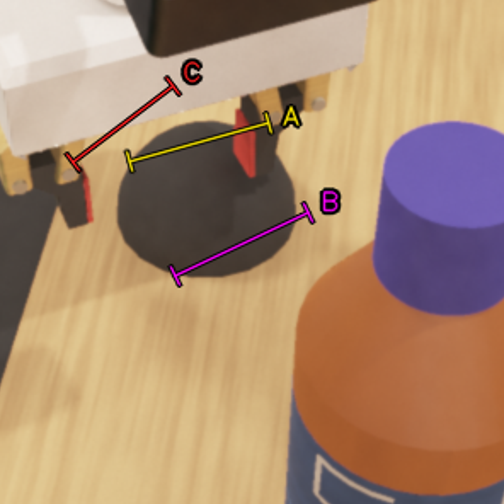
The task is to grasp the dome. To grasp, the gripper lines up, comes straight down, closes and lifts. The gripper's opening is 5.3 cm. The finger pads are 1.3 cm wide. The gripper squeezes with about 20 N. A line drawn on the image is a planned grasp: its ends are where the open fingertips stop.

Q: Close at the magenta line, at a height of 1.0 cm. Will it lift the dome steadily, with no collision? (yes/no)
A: no
